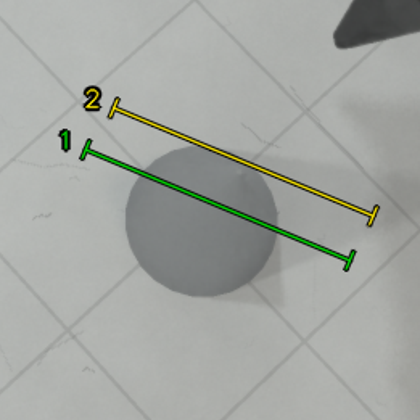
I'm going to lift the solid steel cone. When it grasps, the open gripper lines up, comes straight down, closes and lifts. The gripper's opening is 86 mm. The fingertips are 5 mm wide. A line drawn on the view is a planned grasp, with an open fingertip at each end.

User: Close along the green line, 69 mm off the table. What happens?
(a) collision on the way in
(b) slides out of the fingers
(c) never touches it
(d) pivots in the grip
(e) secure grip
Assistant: b
